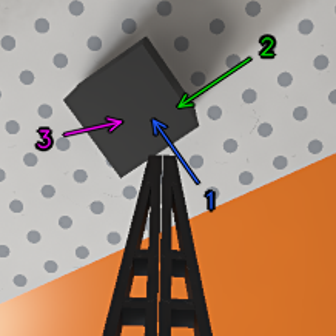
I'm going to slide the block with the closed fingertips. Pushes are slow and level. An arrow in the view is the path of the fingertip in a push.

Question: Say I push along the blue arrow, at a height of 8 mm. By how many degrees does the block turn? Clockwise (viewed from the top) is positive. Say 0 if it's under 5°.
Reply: 0
